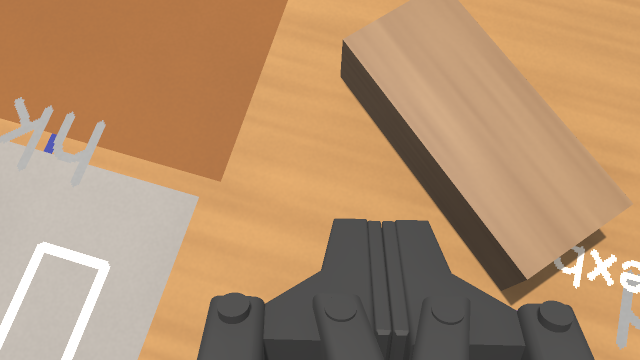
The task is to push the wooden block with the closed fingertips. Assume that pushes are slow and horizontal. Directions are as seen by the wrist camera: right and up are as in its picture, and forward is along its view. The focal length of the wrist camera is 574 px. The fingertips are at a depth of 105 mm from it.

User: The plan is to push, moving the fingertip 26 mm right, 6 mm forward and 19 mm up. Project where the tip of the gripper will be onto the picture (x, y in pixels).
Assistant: (511, 146)

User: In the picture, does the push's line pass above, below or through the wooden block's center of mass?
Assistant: Below it

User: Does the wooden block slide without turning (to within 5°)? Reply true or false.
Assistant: false
